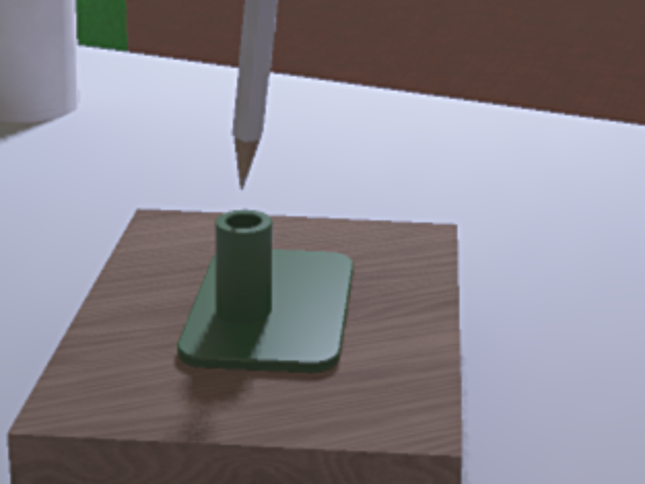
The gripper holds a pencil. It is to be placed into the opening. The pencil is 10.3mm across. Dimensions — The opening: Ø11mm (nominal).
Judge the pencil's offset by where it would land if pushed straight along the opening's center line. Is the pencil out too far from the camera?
Yes
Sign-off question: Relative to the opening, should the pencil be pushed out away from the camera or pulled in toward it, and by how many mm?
In toward the camera, 6 mm
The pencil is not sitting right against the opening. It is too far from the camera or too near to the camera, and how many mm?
Too far from the camera, by 6 mm.
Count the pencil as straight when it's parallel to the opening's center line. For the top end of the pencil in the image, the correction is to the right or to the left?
left
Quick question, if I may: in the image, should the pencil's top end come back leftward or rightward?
It should come back 5° leftward.
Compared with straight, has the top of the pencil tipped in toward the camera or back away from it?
It has tipped 10 degrees in toward the camera.
